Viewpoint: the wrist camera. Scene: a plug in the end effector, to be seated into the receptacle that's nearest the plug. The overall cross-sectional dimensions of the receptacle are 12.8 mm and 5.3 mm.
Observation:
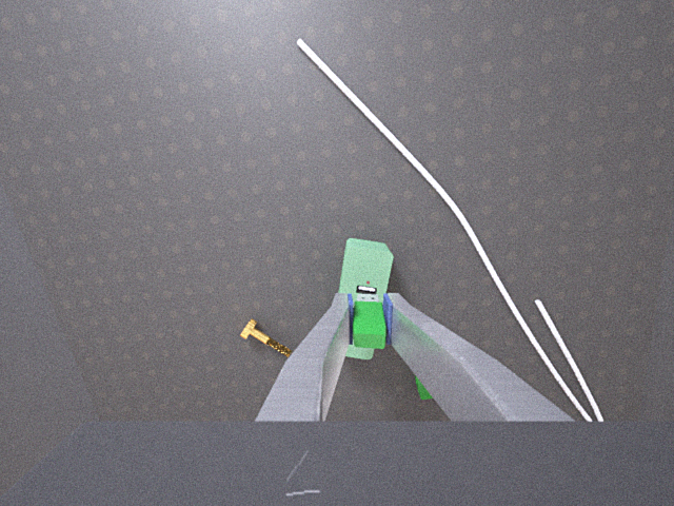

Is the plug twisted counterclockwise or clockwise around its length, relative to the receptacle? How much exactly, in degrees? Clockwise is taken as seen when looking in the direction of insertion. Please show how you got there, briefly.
Across its leading end, its midline runs from x=357, y=297 to x=378, y=297
Matched to the receptacle, that would run from x=357, y=295 to x=377, y=299
So it's rolled about 8° counterclockwise
Answer: 8° counterclockwise

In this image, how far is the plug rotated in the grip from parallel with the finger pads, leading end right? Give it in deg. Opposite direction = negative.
6

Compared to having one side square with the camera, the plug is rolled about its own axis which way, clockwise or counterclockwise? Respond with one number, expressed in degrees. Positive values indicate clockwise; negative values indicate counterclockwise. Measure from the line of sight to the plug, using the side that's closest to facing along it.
4

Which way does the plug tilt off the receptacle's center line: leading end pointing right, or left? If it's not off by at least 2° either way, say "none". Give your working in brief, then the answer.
Leading end at x=367, y=297
30 mm back along its center line: x=368, y=325
If it were straight, that would be at x=372, y=323
The difference has a component of 3.9 px left
At about 2.1 px/mm, that's 3.9 / 2.1 = 1.9 mm
Its rear end leans asin(1.9 / 30) = 4° that way, so its leading end points right
Answer: right

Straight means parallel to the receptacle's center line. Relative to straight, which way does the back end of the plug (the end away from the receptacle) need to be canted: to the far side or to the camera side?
Camera side

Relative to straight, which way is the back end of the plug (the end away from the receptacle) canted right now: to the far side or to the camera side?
Far side

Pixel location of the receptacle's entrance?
x=366, y=290

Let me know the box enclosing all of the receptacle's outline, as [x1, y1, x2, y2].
[355, 285, 377, 295]

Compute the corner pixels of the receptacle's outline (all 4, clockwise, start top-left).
x=357, y=285, x=377, y=288, x=375, y=295, x=355, y=292

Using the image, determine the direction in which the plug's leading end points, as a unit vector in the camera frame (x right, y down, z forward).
[0.10, -0.29, 0.95]

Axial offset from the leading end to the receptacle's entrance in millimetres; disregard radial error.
10.7 mm

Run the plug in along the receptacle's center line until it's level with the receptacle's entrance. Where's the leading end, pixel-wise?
x=366, y=290

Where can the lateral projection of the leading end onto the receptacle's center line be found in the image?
x=367, y=297
